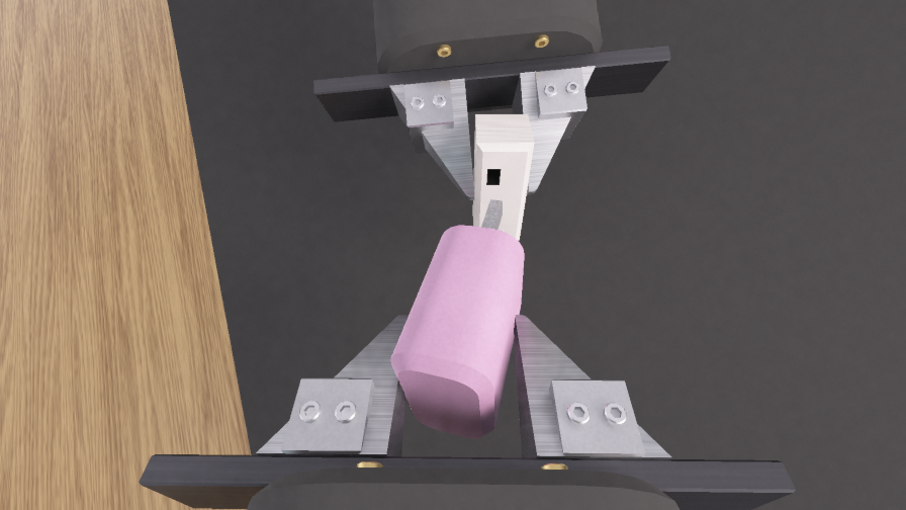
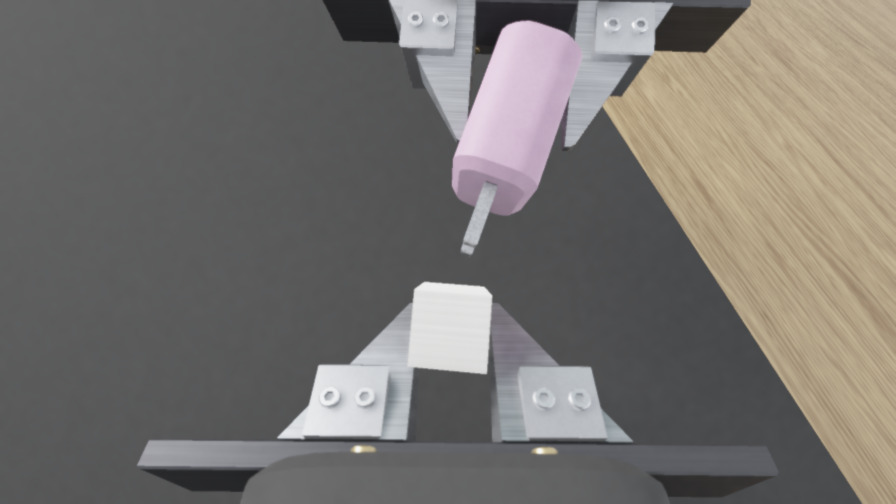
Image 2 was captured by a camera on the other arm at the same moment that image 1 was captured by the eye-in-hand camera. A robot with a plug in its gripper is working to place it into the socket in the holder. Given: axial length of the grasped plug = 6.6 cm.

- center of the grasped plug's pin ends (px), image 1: (497, 229)
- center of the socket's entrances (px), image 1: (491, 201)
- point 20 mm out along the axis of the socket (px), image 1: (494, 239)
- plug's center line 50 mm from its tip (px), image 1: (459, 353)
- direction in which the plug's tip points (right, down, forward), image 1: [0.28, -0.73, 0.62]
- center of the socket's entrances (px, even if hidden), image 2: (468, 288)
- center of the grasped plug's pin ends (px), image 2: (467, 249)
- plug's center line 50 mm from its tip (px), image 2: (518, 108)
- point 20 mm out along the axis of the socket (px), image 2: (473, 223)
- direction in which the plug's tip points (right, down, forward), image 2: [-0.34, 0.93, -0.12]
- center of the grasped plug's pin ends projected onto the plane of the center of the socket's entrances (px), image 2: (464, 288)
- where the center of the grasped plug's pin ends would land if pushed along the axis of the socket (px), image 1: (495, 206)
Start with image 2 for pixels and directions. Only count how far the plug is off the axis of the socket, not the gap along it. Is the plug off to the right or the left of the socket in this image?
The left
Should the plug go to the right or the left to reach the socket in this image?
The right
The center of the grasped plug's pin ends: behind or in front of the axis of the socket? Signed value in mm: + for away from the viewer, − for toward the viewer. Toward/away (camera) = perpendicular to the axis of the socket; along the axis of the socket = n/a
3
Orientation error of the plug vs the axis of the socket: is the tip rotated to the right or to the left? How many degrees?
left, 15 deg
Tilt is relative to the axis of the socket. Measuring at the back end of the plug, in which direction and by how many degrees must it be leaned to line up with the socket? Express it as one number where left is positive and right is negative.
+15°
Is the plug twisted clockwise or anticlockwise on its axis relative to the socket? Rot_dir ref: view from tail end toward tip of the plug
anticlockwise
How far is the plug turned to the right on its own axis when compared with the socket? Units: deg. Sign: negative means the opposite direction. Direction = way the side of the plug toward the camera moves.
4
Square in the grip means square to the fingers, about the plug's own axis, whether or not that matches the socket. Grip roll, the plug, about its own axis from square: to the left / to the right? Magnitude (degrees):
right, 4 deg
